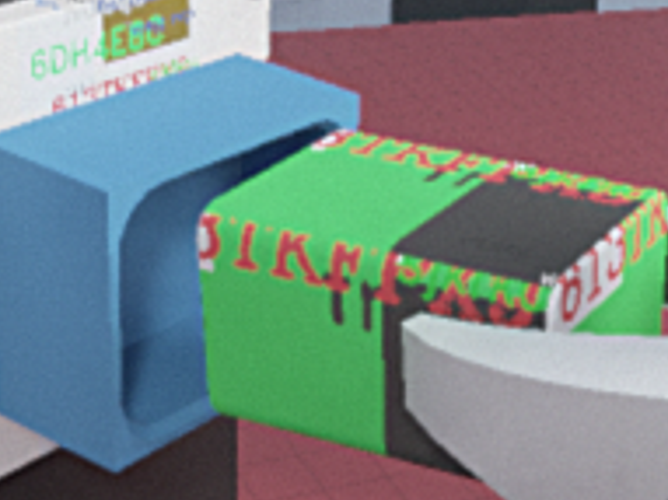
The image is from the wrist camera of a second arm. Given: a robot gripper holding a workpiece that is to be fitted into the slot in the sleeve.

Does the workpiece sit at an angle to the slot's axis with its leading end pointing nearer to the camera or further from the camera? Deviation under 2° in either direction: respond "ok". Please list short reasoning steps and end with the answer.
If it were straight, the workpiece would be seen about 55° from end-on
It's seen about 60° from end-on
Its tail end leans 60 - 55 = 5° further from the camera, so its leading end points nearer to the camera
So: Nearer
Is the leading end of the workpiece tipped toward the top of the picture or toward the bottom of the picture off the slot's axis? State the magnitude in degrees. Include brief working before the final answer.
Leading end at [281, 266]
50 mm back along its center line: [521, 321]
If it were straight, that would be at [500, 357]
The difference has a component of 42.0 px toward the top of the picture
At about 5.62 px/mm, that's 42.0 / 5.62 = 7.5 mm
Its tail end leans asin(7.5 / 50) = 9° that way, so its leading end points toward the bottom of the picture
So: 9° down
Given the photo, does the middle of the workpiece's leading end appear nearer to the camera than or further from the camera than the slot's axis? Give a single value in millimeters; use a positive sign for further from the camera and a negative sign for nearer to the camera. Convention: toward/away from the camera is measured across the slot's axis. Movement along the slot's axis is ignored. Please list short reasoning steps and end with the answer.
Leading end at [281, 266], slot at [241, 276]
Gap along the axis ≈ 10.1 mm
Pushed straight in, it lands at [240, 249]
Its miss has a component of 11.5 px nearer to the camera
Scale that way ≈ 3.15 px/mm
Offset = 11.5 / 3.15 = 3.7 mm
So: -3.7
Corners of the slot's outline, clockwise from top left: [125, 206], [345, 119], [335, 333], [130, 445]
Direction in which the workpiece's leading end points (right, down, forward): [-0.92, -0.22, 0.32]
